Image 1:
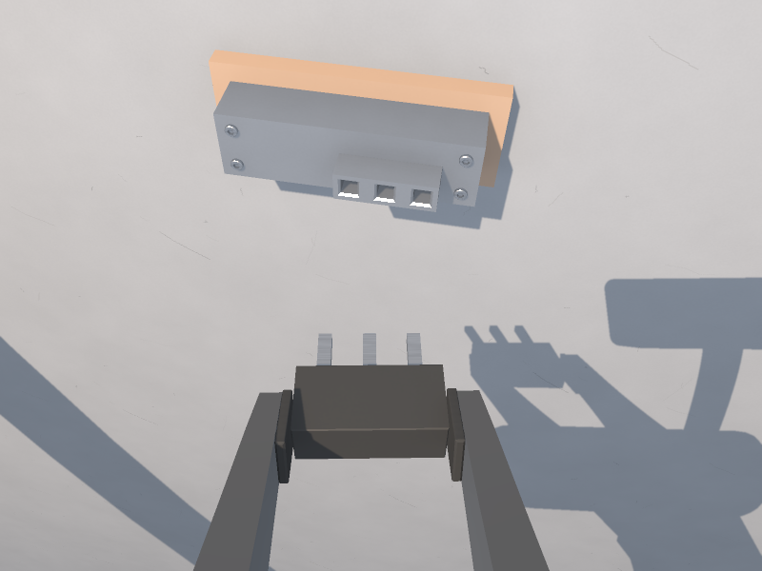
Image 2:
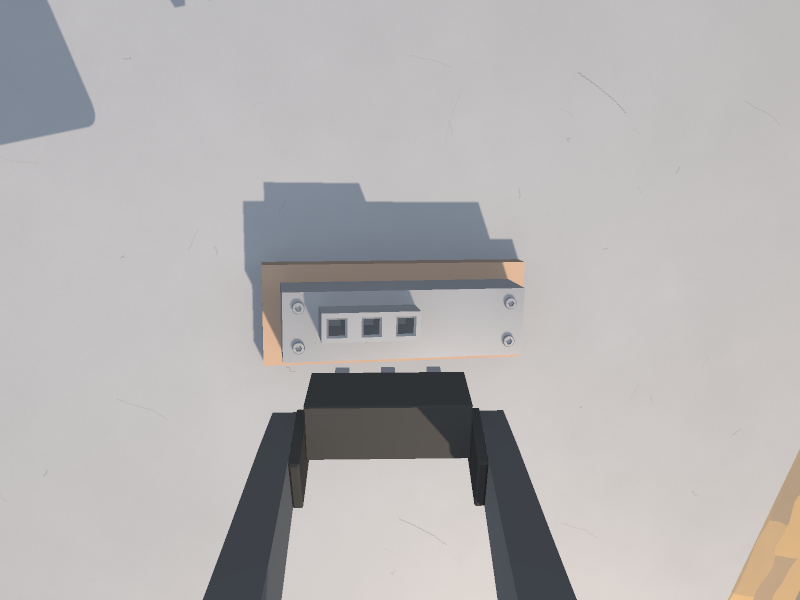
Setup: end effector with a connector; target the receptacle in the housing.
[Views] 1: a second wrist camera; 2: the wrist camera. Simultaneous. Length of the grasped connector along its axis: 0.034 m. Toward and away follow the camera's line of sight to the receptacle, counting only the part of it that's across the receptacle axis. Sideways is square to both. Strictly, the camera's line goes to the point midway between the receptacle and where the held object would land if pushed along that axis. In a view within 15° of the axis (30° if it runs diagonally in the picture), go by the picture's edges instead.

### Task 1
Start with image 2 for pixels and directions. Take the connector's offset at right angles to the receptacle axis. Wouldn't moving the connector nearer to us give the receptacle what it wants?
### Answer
No

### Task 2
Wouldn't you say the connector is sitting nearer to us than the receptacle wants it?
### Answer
Yes

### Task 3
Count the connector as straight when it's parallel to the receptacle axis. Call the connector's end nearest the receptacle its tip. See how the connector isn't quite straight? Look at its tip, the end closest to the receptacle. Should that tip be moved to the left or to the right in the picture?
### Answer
Left

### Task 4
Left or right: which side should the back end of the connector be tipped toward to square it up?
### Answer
Right

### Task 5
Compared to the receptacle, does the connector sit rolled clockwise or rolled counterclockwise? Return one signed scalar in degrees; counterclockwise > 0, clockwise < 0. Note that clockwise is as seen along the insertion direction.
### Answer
1.8

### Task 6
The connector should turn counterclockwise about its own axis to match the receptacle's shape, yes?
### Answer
No
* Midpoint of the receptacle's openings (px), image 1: (384, 193)
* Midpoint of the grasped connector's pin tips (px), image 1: (369, 337)
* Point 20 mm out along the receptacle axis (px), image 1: (374, 237)
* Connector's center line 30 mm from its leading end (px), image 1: (370, 431)
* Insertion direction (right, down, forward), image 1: [0.16, -0.76, 0.63]
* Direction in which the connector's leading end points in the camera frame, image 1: [-0.02, -0.71, 0.70]
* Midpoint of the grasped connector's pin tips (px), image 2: (387, 373)
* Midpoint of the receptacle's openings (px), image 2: (371, 327)
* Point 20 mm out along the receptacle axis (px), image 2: (381, 342)
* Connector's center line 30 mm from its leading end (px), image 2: (388, 425)
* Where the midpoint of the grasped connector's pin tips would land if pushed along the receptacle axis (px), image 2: (358, 322)
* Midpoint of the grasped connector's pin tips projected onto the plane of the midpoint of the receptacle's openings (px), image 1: (398, 199)

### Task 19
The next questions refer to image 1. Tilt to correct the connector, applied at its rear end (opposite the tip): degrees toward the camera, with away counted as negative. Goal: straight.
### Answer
-6.4°
